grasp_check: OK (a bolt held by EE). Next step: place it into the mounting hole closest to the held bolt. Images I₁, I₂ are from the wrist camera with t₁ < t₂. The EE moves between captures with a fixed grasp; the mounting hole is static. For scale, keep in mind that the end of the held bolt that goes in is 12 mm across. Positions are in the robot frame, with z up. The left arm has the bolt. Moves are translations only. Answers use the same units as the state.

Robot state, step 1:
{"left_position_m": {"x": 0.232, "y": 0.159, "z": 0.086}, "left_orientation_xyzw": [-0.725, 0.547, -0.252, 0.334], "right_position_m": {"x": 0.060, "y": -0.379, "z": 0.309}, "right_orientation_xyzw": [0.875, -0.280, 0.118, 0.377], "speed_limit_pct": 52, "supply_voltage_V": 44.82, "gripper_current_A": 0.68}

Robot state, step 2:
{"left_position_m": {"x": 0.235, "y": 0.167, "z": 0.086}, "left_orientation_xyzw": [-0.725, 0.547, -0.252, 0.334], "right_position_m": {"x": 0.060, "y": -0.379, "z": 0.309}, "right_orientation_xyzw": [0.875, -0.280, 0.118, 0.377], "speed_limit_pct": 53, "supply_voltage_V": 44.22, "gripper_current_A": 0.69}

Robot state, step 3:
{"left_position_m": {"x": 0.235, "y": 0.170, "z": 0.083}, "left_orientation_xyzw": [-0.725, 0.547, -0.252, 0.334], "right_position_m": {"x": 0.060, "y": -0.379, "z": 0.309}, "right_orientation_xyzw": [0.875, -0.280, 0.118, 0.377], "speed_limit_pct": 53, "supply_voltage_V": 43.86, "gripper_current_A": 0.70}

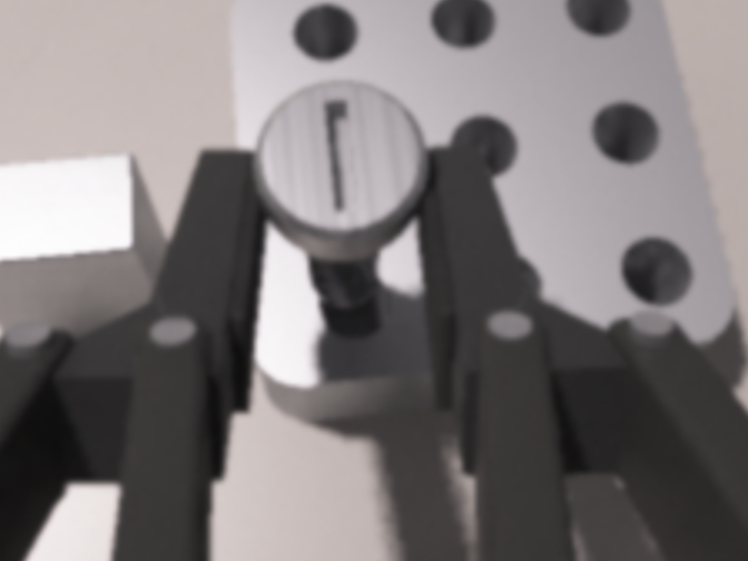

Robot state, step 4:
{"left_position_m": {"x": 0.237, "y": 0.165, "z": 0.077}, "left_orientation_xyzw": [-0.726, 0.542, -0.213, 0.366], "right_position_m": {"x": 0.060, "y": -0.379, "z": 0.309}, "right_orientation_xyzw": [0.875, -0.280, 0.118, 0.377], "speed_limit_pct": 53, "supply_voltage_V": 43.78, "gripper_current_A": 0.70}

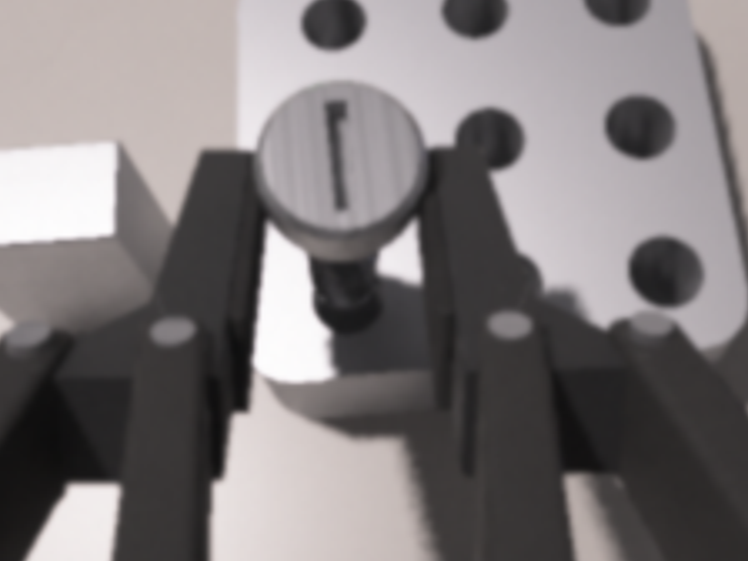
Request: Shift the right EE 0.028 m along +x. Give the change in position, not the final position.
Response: {"x": 0.028, "y": 0.000, "z": 0.000}
